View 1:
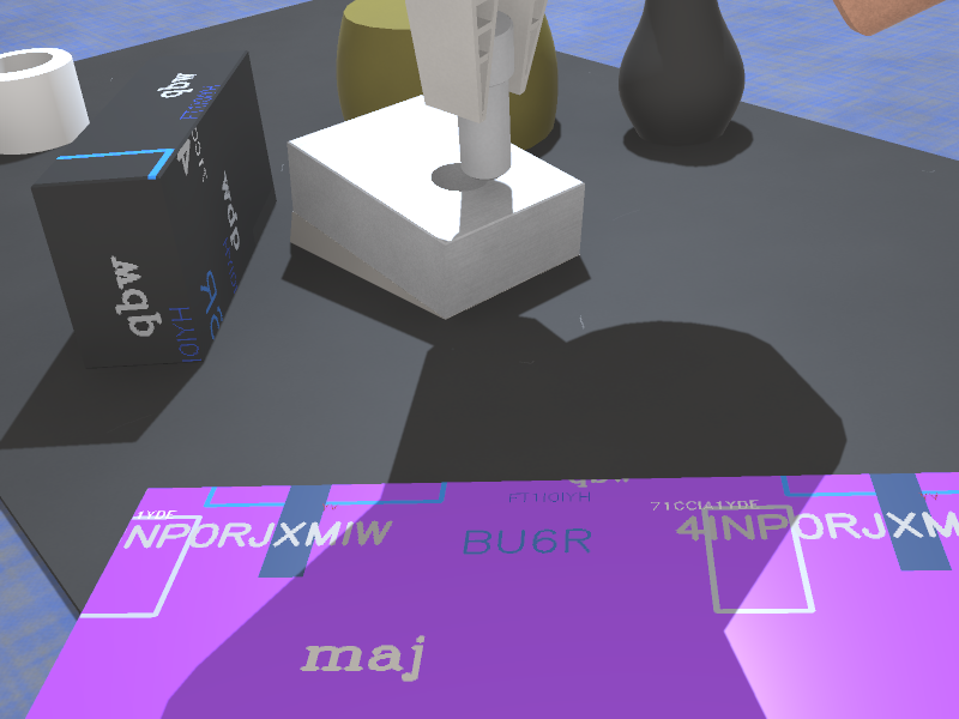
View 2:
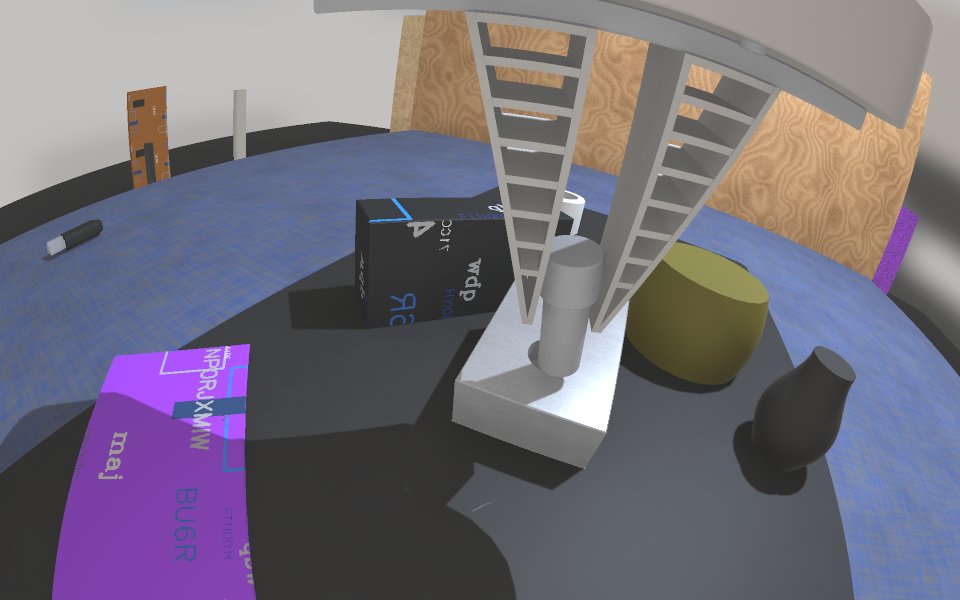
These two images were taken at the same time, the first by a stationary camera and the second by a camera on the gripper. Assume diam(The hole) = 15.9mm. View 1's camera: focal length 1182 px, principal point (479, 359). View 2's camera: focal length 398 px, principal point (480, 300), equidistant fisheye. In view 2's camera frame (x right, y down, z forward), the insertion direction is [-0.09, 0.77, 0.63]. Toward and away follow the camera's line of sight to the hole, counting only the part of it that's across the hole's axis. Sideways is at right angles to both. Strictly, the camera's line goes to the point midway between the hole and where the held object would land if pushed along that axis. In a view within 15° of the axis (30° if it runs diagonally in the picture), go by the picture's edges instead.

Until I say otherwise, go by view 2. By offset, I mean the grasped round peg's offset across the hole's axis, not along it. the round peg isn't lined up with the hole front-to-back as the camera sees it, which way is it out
forward, toward the camera

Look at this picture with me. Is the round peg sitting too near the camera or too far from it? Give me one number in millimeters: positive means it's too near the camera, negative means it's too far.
+6.7 mm

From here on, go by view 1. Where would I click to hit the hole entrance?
(459, 176)

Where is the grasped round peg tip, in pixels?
(486, 170)

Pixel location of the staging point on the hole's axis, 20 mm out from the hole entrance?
(460, 109)

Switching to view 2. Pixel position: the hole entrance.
(550, 355)

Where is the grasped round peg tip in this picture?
(558, 365)

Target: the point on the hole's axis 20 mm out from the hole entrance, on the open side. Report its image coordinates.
(563, 311)

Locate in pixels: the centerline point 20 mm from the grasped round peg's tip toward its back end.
(565, 318)

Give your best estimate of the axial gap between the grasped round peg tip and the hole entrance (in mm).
3.6

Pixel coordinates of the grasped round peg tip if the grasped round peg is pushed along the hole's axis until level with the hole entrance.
(555, 372)

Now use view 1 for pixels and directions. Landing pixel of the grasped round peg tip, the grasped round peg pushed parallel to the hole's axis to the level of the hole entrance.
(486, 182)

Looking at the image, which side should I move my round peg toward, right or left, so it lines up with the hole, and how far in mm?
Left, 7.2 mm
